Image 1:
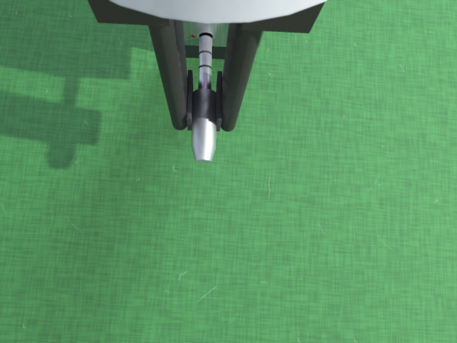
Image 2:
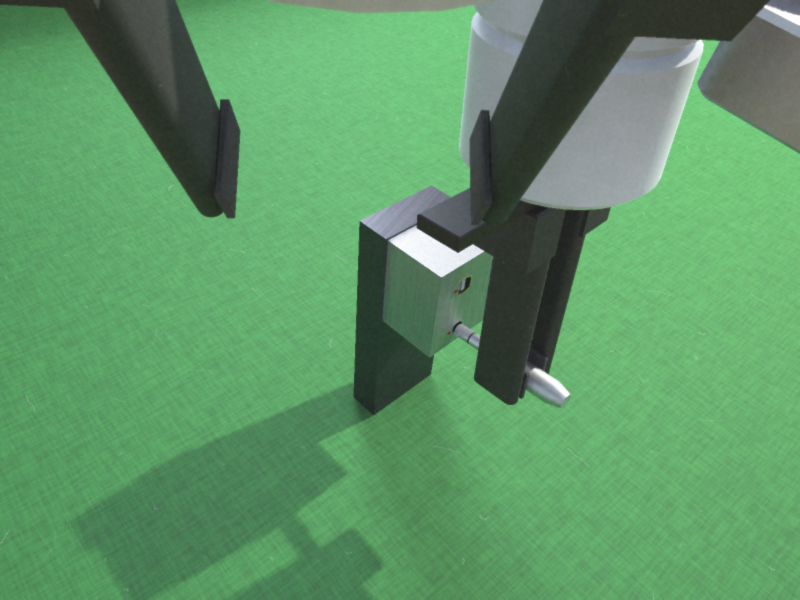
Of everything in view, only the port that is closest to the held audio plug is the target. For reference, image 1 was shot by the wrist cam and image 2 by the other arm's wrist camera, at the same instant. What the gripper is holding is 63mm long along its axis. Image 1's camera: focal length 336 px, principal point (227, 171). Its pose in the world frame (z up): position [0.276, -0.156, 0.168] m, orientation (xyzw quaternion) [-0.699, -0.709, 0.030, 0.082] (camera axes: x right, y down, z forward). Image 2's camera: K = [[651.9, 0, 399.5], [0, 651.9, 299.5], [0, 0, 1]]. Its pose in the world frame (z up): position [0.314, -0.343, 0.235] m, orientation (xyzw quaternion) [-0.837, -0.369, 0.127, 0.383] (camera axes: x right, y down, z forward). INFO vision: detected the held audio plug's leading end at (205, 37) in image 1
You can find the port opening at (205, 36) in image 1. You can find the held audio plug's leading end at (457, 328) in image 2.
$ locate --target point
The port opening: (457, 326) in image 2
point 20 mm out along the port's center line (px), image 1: (205, 74)
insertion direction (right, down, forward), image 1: [0.01, -0.99, 0.16]
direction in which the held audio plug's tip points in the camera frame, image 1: [0.00, -0.98, 0.22]
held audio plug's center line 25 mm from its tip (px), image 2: (497, 355)
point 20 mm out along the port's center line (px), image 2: (488, 350)
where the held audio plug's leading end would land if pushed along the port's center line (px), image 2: (456, 328)
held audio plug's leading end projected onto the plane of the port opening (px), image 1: (205, 37)

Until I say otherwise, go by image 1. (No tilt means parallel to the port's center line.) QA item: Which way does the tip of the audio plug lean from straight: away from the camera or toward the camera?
The tip leans 3° away from the camera.

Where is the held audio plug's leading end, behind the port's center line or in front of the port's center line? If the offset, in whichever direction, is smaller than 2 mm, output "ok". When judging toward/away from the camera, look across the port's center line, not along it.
ok

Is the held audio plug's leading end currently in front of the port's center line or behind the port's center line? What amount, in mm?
1 mm behind

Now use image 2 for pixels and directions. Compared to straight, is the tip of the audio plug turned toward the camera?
No

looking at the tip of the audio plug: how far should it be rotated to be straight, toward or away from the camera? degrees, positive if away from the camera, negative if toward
-3°
